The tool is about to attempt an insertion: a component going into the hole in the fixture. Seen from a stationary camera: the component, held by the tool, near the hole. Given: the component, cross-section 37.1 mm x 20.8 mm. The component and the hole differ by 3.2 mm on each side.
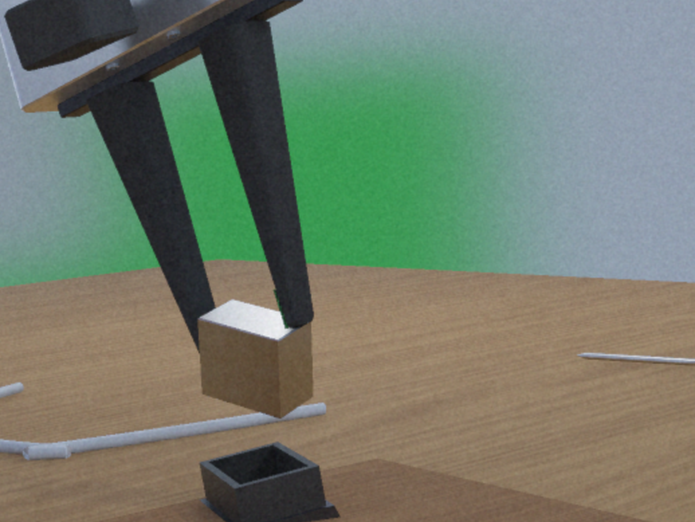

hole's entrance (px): (257, 463)
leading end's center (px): (257, 396)
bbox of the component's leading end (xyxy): [204, 375, 311, 419]
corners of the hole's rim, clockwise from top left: (208, 461), (273, 444), (308, 466), (240, 484)
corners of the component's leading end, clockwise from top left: (204, 395), (235, 375), (311, 398), (280, 419)
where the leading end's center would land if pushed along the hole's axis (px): (270, 463)
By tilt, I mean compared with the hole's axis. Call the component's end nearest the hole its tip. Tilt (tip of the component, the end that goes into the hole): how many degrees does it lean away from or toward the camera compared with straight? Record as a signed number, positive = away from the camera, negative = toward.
15.1°
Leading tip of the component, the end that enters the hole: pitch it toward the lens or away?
Toward the lens
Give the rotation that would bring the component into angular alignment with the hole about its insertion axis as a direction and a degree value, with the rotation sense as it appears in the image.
clockwise 33.8 deg
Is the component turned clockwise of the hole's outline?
No.
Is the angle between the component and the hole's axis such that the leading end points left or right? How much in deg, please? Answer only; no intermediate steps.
7.2 deg left
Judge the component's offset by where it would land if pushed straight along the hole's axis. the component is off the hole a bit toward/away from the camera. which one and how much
toward, 3.6 mm
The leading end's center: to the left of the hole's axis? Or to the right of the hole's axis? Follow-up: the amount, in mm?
4.8 mm right
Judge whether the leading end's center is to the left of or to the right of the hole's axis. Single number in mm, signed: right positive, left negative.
4.8
